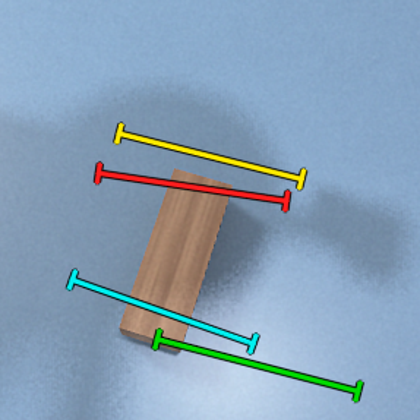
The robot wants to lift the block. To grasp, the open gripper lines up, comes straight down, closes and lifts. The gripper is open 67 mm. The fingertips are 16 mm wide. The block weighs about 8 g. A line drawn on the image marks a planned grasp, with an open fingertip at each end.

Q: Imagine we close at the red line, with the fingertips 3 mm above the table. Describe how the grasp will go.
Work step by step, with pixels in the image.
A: Open fingertips: (98, 173) and (286, 201)
Way in: clear.
The fingers overlap it by 8 mm from their tips.
Width at the pads: 21 mm
Once gripped, the pads press on it head-on.
Weight: about 8 g
Center of mass: (177, 259), 26 mm horizontally from the middle of where it's gripped
The pads can hold that.
Answer: It's held firmly, and lifts cleanly.
